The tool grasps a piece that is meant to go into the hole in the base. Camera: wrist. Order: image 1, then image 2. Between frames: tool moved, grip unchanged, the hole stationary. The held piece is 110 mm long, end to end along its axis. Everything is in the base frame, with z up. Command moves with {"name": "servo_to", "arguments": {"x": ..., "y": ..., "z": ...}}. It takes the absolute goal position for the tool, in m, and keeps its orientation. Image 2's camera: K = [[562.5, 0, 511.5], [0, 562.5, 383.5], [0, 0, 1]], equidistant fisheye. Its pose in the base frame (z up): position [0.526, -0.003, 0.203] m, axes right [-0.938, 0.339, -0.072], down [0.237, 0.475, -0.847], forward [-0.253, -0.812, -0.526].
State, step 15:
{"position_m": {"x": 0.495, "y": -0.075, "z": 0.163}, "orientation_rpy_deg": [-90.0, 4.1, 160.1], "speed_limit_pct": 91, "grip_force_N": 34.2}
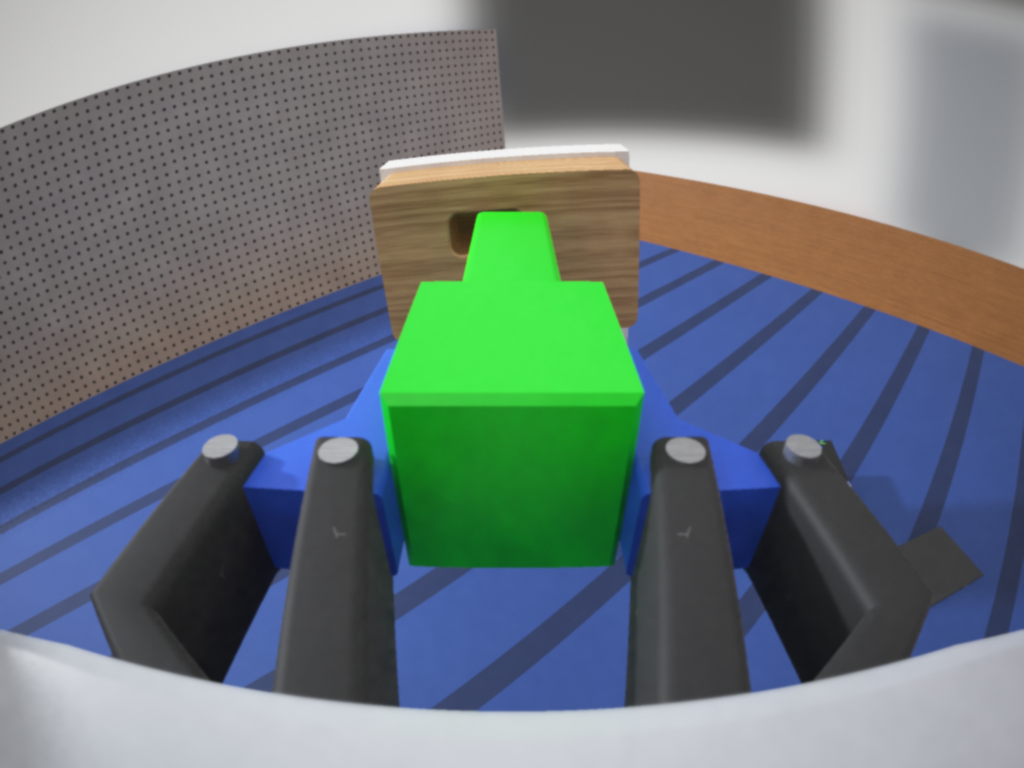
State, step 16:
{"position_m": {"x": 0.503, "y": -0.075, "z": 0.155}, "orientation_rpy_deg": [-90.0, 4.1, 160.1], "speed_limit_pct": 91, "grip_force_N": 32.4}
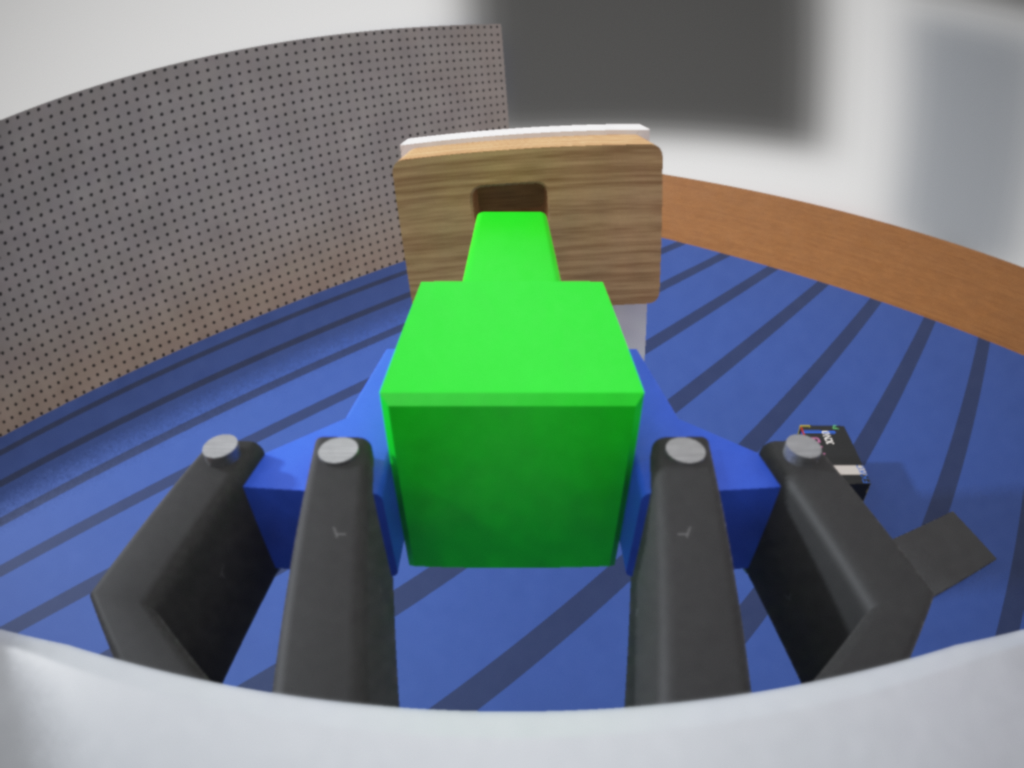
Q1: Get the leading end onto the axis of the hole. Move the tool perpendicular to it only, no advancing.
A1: {"name": "servo_to", "arguments": {"x": 0.503, "y": -0.075, "z": 0.159}}

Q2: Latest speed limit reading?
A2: 91%

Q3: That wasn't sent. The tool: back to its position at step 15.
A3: {"name": "servo_to", "arguments": {"x": 0.495, "y": -0.075, "z": 0.163}}
